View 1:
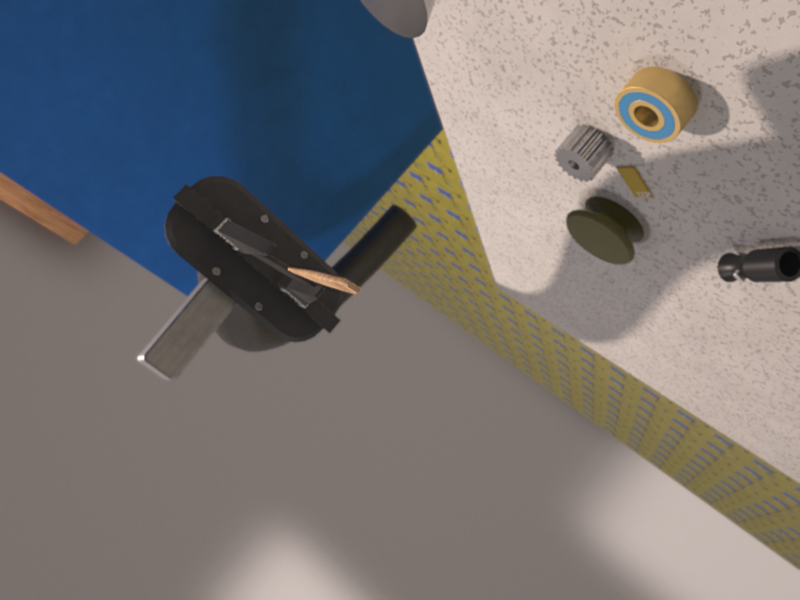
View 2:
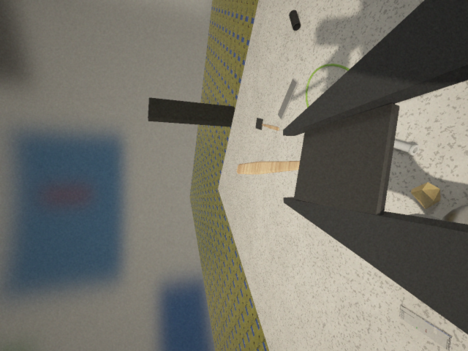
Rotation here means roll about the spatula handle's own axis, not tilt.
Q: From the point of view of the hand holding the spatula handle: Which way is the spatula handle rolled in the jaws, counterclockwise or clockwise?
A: clockwise
